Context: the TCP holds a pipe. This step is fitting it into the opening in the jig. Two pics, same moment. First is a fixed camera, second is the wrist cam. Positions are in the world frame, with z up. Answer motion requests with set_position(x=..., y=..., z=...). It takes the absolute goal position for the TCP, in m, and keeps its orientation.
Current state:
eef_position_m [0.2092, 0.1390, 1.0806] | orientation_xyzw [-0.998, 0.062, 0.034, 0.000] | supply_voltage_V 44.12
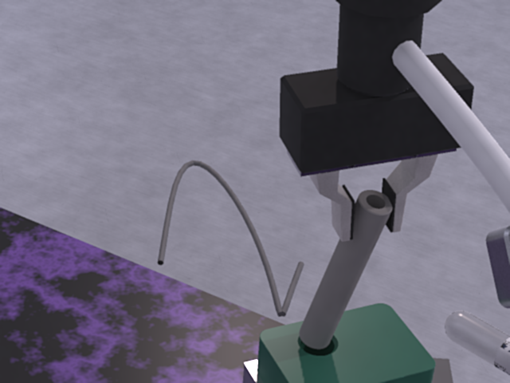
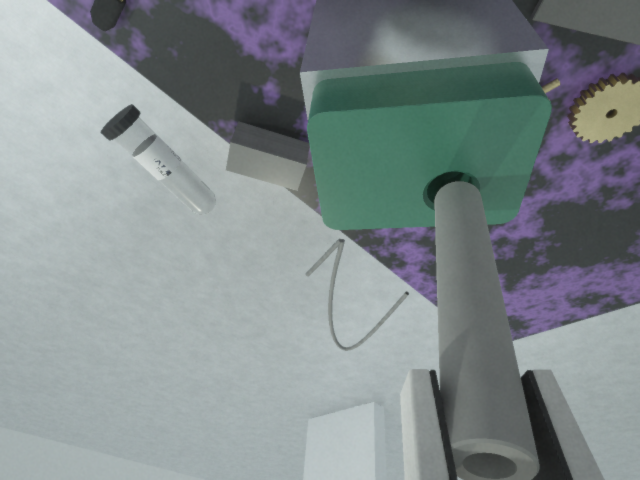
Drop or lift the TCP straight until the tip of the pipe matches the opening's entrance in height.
set_position(x=0.2092, y=0.1390, z=1.0760)
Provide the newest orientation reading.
[-0.998, 0.062, 0.034, 0.000]
